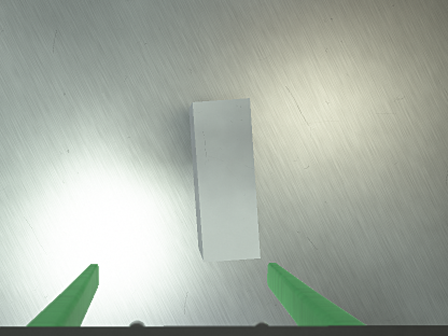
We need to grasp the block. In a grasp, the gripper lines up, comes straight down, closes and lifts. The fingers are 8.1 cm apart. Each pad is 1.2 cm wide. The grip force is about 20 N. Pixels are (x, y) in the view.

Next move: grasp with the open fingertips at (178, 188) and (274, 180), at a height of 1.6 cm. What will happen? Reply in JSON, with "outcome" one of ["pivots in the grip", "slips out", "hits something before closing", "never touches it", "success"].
{"outcome": "success"}
